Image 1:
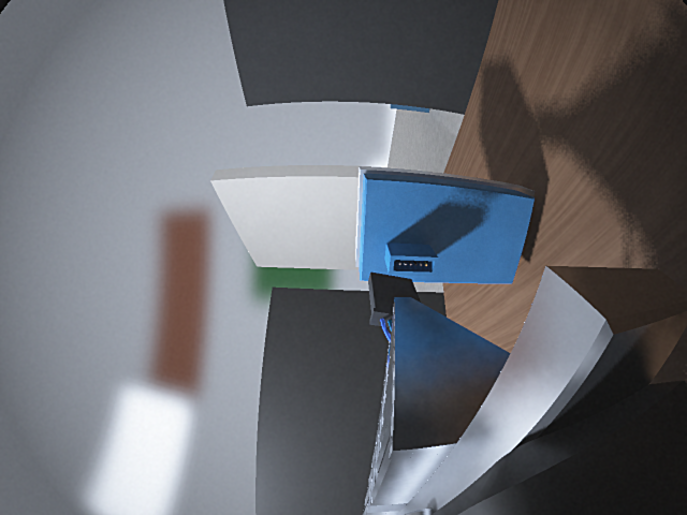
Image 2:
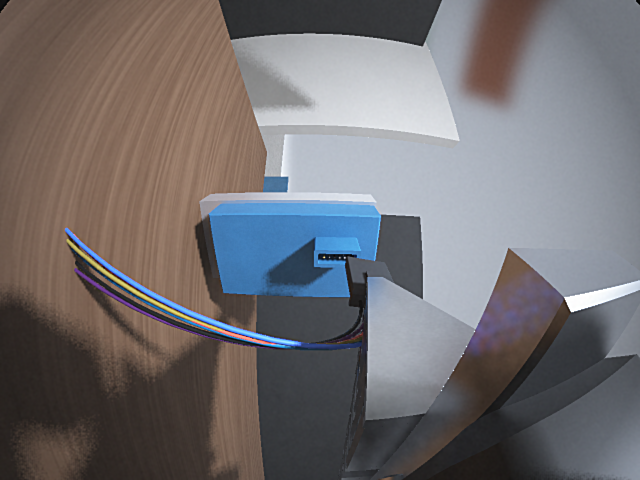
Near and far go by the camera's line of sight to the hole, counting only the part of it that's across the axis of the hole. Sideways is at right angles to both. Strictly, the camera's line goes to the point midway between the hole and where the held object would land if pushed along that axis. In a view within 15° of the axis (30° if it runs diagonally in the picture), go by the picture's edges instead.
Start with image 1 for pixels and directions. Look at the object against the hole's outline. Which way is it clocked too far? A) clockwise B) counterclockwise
A

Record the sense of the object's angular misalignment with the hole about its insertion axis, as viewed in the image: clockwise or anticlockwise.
clockwise

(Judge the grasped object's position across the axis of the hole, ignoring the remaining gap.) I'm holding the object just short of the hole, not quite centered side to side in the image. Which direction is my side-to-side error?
Leftward.

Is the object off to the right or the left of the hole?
It's off to the left.

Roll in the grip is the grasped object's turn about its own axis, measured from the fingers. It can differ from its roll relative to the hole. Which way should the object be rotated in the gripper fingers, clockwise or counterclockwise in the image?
Counterclockwise

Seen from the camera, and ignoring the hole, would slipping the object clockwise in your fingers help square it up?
No

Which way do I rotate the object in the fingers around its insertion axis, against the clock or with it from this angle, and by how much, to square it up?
Against the clock, 10°
